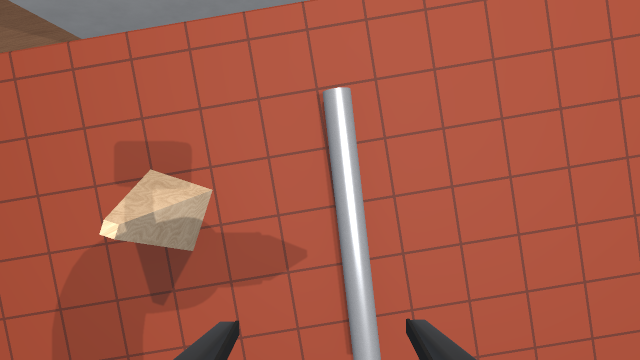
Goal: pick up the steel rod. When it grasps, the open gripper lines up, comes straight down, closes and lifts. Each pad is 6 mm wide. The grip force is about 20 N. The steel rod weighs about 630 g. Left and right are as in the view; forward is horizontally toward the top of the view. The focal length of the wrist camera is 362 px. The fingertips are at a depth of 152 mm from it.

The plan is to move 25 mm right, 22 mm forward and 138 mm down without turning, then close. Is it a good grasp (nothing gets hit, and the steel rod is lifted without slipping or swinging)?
Yes.

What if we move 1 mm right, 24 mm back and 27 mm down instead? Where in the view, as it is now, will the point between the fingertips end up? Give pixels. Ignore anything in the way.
(325, 349)

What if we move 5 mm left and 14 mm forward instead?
(310, 294)

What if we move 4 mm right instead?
(332, 326)

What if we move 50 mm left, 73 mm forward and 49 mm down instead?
(230, 155)

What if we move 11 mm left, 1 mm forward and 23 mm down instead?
(298, 303)

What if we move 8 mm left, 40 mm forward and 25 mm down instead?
(306, 221)

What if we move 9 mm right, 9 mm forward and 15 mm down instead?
(341, 292)
